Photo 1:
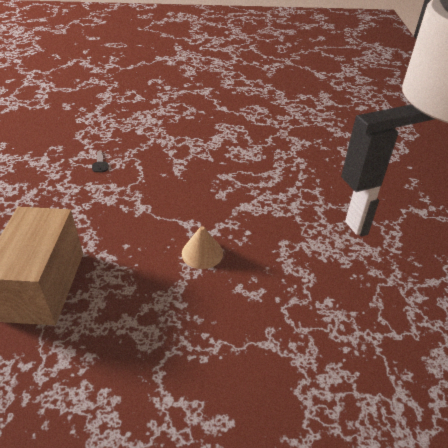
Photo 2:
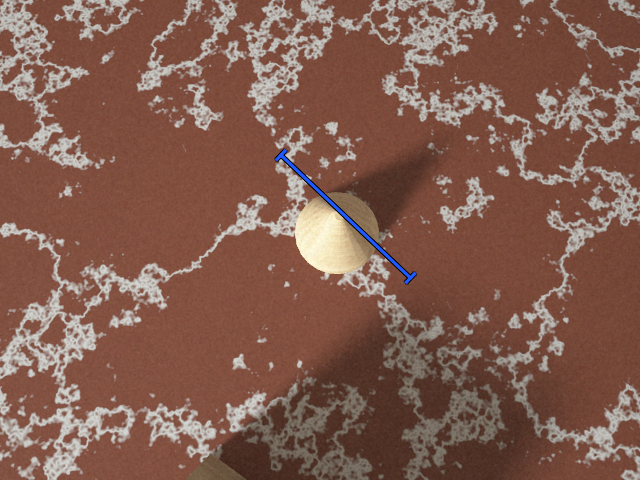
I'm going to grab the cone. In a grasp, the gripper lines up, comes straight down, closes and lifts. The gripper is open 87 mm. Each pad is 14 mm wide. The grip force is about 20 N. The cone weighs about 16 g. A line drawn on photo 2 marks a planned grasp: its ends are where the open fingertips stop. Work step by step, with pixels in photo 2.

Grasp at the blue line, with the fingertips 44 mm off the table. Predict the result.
Open fingertips: (280, 155) and (410, 277)
Way in: clear.
Between the pads: nothing. They close 4 mm short of it.
Answer: The fingers miss it, and close on air.
